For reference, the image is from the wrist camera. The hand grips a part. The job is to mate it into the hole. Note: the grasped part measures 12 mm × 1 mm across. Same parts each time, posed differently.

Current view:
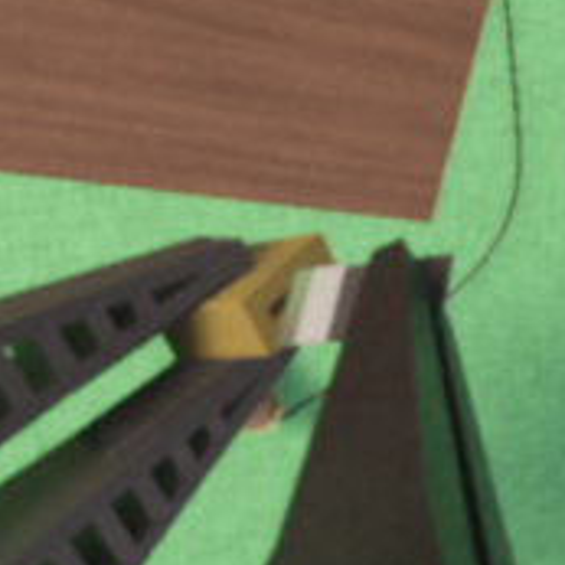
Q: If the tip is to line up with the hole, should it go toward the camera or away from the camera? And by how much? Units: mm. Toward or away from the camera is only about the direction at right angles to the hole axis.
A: Away, 5 mm
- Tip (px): [288, 308]
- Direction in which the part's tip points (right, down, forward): [-0.79, 0.11, 0.61]
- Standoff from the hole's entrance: 3 mm

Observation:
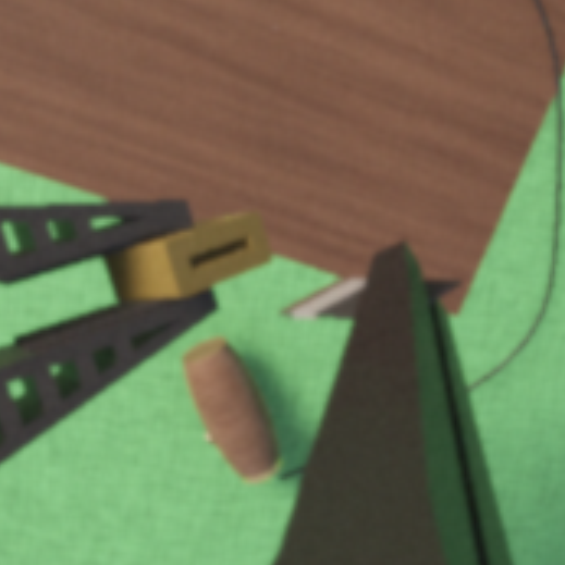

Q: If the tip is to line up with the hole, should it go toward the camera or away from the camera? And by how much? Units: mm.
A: Away, 4 mm
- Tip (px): [309, 297]
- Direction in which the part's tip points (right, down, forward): [-0.63, 0.03, 0.77]
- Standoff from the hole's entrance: 28 mm

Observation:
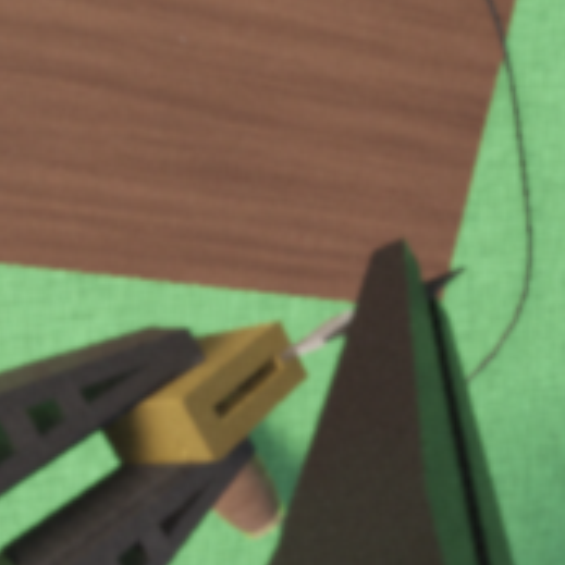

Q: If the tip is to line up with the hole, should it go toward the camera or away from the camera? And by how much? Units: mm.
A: Toward, 12 mm
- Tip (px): [306, 338]
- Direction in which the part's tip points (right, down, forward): [-0.69, 0.31, 0.66]
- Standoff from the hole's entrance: 0 mm

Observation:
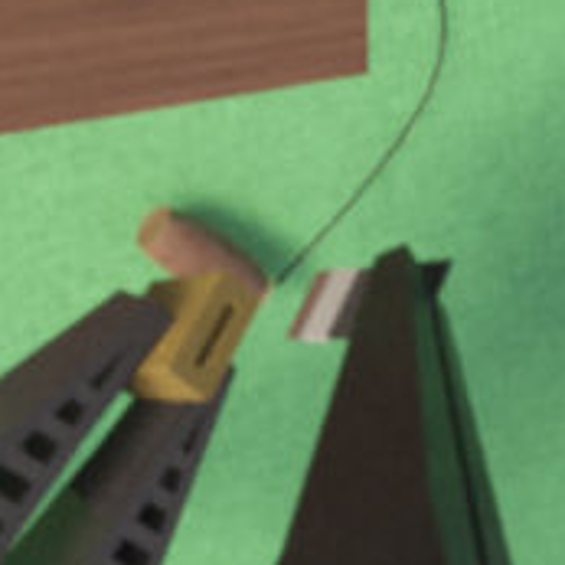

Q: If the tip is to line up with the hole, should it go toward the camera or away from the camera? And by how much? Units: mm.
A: Away, 3 mm
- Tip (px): [303, 305]
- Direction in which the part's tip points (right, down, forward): [-0.68, 0.09, 0.73]
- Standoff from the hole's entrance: 27 mm

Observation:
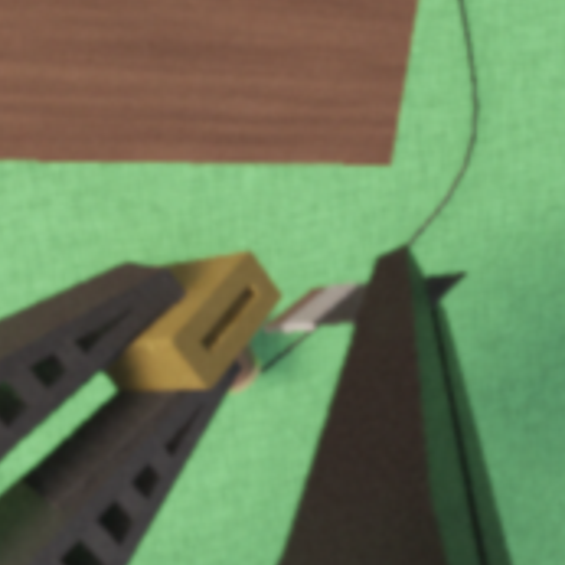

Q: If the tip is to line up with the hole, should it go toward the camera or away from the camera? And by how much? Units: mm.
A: Toward, 4 mm
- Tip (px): [289, 309]
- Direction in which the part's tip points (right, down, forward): [-0.78, 0.11, 0.61]
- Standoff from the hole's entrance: 9 mm
